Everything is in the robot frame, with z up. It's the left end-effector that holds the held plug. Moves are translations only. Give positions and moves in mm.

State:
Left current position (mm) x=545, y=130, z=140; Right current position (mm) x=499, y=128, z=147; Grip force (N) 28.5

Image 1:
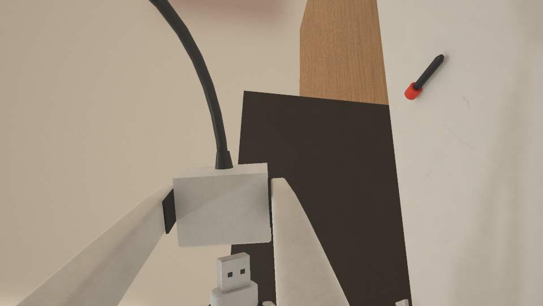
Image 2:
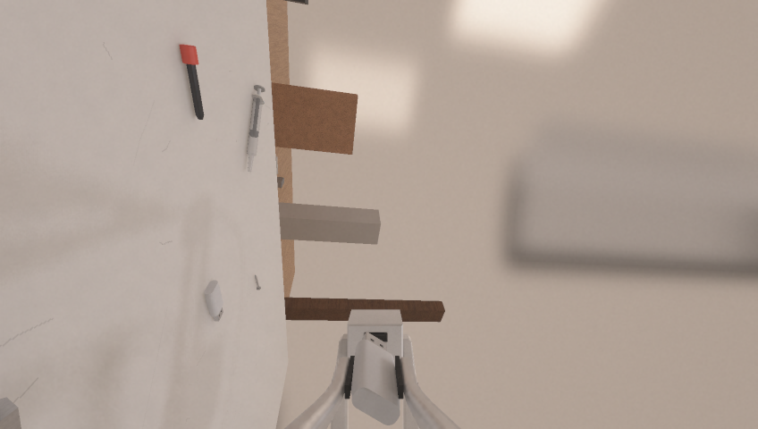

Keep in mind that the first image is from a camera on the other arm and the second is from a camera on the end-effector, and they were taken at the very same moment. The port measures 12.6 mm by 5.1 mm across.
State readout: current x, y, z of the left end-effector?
x=545, y=130, z=140
